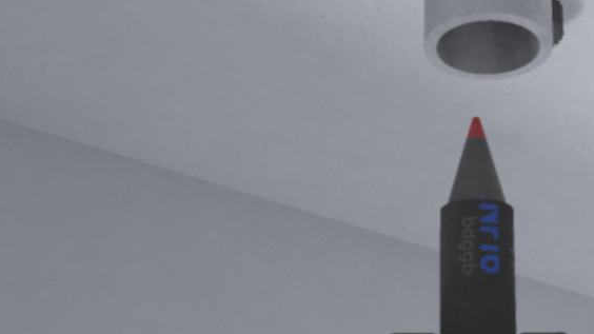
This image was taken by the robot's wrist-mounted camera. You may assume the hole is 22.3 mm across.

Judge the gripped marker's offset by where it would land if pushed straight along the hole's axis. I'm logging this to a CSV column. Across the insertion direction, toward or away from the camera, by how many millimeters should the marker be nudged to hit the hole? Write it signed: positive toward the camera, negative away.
3.0
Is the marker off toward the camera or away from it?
away
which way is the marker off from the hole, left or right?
left
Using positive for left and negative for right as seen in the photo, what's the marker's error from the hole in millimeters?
+2.7 mm
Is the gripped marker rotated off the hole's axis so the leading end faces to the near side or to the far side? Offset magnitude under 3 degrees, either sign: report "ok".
ok
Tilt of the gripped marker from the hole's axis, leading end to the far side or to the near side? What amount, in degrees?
0 degrees
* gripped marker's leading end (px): (476, 118)
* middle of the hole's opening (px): (488, 49)
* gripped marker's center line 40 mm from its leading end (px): (477, 301)
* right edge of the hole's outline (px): (540, 48)
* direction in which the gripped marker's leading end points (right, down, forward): [0.00, -0.96, 0.28]
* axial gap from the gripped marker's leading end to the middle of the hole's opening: 14.8 mm
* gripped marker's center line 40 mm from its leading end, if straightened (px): (477, 301)
